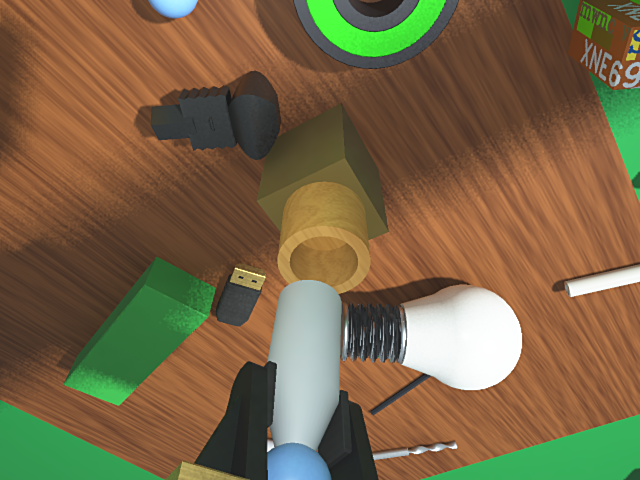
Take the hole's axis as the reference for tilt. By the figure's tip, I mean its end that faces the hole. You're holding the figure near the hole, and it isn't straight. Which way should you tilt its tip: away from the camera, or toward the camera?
toward
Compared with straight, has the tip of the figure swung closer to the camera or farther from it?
farther
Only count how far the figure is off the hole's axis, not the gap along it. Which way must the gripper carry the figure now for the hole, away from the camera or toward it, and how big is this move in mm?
Toward the camera, 4.2 mm.
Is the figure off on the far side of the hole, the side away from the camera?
Yes
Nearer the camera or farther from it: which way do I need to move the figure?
Nearer the camera.
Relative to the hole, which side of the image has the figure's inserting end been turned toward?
Right
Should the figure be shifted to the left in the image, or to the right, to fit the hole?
It should be shifted to the right.
